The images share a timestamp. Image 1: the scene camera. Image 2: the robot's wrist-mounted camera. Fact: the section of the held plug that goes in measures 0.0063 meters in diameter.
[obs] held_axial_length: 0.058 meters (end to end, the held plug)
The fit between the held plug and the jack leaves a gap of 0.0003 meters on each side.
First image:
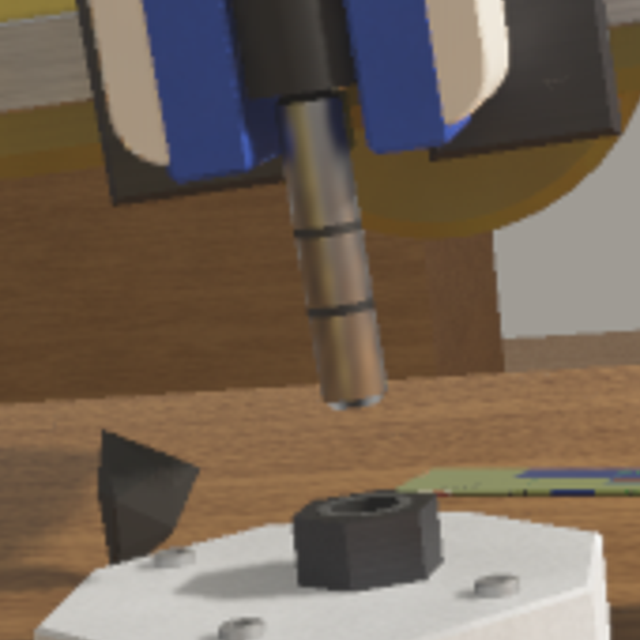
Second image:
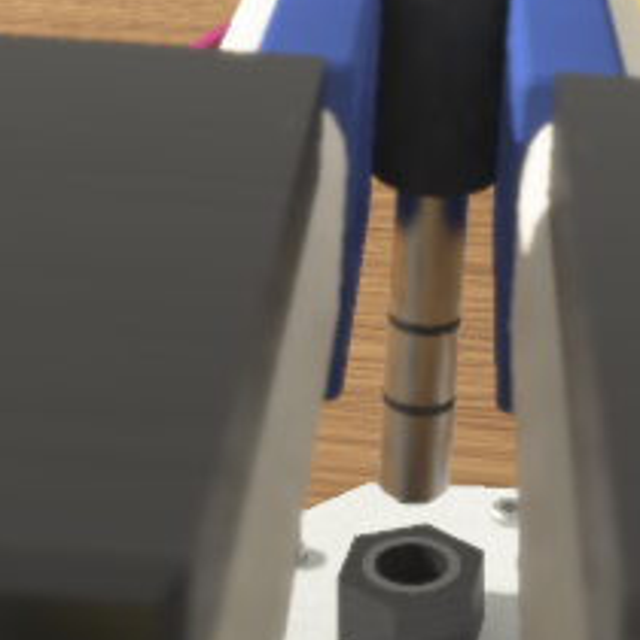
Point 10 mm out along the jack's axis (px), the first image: (353, 402)
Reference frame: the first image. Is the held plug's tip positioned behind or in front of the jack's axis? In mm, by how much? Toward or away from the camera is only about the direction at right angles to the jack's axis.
Behind, 3.3 mm
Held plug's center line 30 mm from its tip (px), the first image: (305, 91)
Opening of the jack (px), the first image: (364, 505)
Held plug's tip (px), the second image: (412, 492)
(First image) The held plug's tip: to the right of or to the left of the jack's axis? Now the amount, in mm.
Right, 0.2 mm
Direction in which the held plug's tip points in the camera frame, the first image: [0.14, 0.97, 0.18]
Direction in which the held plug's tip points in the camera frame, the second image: [-0.06, 0.98, 0.20]
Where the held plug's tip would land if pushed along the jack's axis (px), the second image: (412, 585)
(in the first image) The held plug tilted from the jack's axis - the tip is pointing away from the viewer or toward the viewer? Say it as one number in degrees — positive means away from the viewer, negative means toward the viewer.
-1
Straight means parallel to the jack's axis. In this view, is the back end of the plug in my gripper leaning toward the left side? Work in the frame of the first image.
Yes
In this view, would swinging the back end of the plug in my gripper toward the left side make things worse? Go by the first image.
Yes
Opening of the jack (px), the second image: (411, 564)
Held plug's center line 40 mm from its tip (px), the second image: (441, 62)
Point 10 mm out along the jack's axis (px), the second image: (411, 464)
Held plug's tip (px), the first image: (356, 404)
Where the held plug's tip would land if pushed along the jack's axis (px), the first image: (366, 498)
